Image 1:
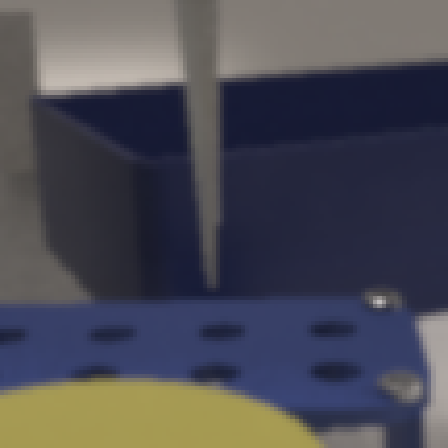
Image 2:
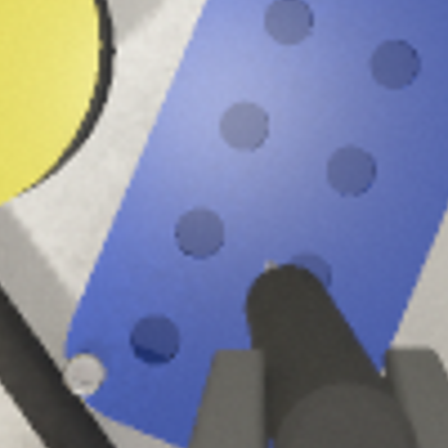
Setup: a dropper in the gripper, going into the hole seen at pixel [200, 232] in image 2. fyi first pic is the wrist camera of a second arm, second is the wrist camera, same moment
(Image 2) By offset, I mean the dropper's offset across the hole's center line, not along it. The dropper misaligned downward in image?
Yes
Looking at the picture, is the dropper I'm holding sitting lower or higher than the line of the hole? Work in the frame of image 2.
lower
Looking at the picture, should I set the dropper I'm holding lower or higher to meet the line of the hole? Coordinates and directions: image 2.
higher
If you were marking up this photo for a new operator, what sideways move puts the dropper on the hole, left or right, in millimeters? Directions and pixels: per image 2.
Left, 11.4 mm
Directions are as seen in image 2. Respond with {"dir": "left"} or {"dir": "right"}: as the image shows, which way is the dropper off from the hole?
{"dir": "right"}
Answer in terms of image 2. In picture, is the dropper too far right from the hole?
Yes
